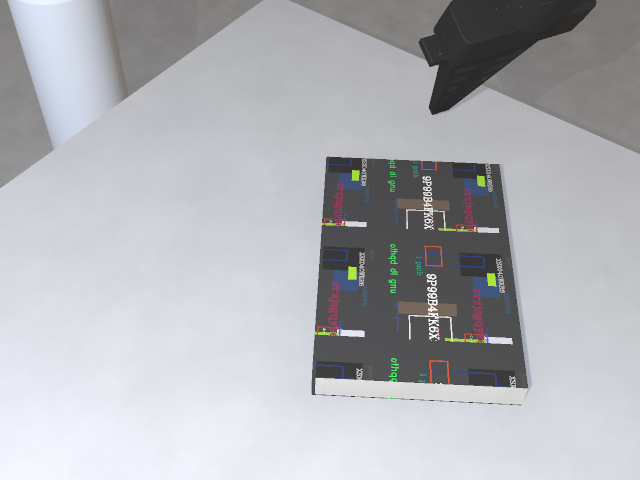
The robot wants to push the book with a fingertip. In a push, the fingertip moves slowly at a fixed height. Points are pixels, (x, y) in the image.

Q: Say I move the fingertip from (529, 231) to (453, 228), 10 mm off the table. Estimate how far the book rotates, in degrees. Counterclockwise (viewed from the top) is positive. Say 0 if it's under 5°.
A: 14
